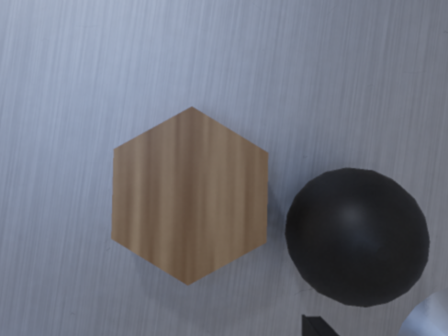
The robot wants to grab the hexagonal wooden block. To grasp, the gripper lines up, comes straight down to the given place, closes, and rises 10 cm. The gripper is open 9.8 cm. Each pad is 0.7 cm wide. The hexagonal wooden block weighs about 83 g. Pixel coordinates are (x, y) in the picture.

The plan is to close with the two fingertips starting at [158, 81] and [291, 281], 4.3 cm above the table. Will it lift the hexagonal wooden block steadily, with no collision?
No
